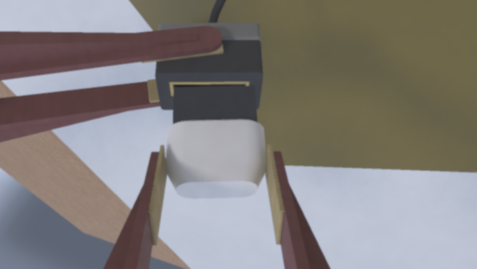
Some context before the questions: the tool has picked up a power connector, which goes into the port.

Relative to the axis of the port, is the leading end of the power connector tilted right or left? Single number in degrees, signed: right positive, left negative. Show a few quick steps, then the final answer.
Leading end at (214, 94)
30 mm back along its center line: (216, 185)
If it were straight, that would be at (214, 183)
The difference has a component of 2.4 px right
At about 3.8 px/mm, that's 2.4 / 3.8 = 0.6 mm
Its rear end leans asin(0.6 / 30) = 1° that way, so its leading end points left
Final answer: -1

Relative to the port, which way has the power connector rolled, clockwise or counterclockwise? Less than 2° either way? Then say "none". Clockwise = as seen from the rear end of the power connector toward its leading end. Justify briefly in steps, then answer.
Across its leading end, its midline runs from (174, 94) to (253, 93)
Matched to the port, that would run from (174, 94) to (253, 93)
So it's rolled about 0°
Final answer: none

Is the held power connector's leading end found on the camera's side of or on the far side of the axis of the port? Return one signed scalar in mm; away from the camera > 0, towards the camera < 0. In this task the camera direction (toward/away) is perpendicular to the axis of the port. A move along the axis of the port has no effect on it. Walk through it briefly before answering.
Leading end at (214, 94), port at (209, 92)
Gap along the axis ≈ 12.5 mm
Pushed straight in, it lands at (214, 62)
Its miss has a component of 30.0 px towards the camera
Scale that way ≈ 2.12 px/mm
Offset = 30.0 / 2.12 = 14.2 mm
Final answer: -14.2

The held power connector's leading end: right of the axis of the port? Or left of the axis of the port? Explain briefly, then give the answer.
Leading end at (214, 94), port at (209, 92)
Gap along the axis ≈ 12.5 mm
Pushed straight in, it lands at (214, 62)
Its miss has a component of 4.5 px right
Scale that way ≈ 3.1 px/mm
Offset = 4.5 / 3.1 = 1.5 mm
Final answer: right
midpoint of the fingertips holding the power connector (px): (216, 160)
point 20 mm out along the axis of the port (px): (209, 142)
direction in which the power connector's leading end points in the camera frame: [-0.02, -0.89, 0.45]
